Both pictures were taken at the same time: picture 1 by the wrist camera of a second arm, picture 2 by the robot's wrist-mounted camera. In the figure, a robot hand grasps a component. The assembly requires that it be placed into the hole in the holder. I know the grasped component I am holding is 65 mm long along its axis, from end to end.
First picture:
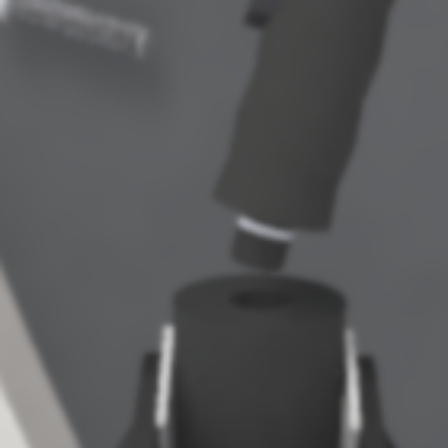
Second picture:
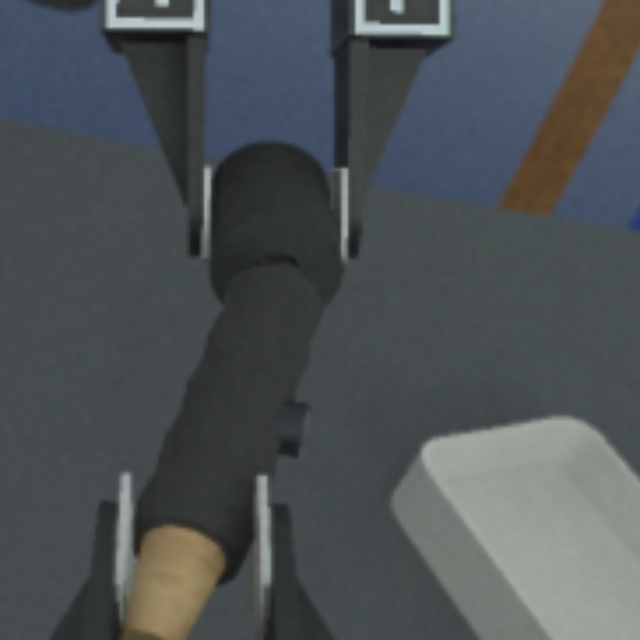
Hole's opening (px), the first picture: (259, 299)
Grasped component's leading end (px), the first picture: (255, 263)
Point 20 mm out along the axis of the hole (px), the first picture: (262, 135)
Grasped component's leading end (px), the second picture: (283, 277)
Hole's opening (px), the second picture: (276, 272)
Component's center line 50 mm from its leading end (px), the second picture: (188, 541)
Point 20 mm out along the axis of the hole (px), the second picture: (284, 354)
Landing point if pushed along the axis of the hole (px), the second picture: (281, 257)
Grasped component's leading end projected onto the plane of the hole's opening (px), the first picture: (254, 307)

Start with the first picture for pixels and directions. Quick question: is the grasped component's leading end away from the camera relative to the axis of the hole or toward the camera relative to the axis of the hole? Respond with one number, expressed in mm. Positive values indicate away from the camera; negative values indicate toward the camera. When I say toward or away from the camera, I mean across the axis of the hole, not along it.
-2.7

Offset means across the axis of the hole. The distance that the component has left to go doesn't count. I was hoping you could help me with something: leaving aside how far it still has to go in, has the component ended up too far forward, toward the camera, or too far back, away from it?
forward

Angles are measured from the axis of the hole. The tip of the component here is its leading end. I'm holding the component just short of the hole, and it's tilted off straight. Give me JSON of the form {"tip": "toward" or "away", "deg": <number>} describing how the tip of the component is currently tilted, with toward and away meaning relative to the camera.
{"tip": "toward", "deg": 4.4}

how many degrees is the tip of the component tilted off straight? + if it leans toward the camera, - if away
+4.4°

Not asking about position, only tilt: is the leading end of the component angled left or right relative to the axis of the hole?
Left

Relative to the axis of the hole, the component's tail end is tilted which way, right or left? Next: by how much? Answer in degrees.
Right, 15.5°

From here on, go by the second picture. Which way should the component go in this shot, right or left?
It should go left.

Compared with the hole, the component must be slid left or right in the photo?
Left

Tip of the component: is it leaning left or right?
Right.

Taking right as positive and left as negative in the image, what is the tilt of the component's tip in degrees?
15.9°

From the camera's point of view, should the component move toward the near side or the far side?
Toward the far side.
